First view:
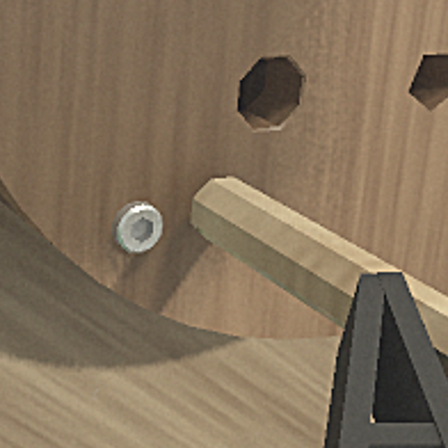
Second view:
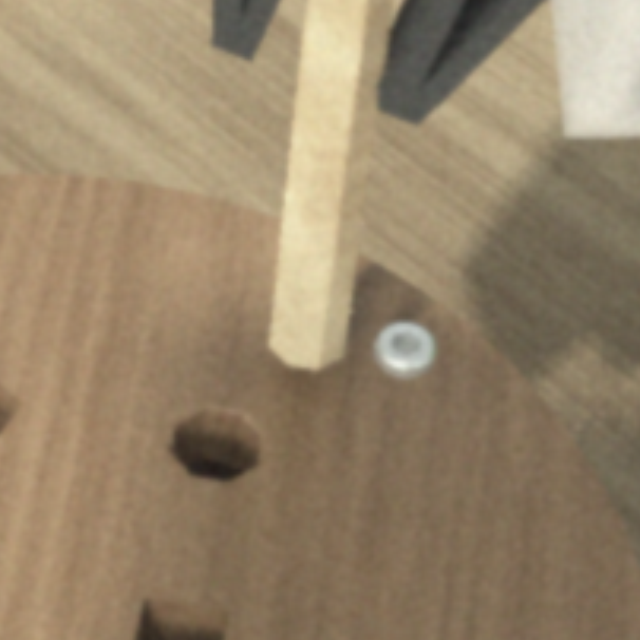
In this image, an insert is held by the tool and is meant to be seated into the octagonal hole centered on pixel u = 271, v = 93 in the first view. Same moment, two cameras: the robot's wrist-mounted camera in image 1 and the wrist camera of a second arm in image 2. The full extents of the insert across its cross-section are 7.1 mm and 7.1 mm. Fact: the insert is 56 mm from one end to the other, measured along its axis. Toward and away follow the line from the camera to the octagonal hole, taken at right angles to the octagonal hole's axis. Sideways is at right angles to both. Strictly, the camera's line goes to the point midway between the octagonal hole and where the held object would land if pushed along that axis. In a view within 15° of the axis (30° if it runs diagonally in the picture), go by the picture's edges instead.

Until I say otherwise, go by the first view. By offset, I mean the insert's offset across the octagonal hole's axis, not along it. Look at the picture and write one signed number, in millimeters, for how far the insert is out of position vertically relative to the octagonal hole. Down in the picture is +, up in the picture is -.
+14.1 mm

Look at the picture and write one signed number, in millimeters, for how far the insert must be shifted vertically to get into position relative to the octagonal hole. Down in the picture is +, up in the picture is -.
-14.1 mm
